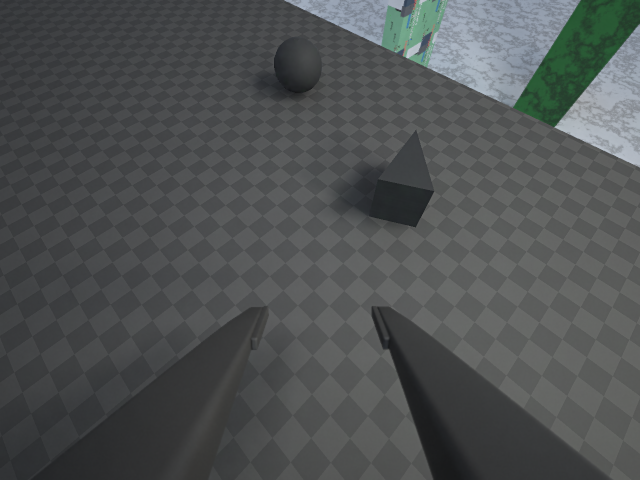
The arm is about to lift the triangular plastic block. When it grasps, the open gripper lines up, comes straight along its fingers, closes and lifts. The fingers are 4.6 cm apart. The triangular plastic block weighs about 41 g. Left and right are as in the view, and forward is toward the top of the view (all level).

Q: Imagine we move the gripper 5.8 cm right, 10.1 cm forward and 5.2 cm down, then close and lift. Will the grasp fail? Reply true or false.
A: false
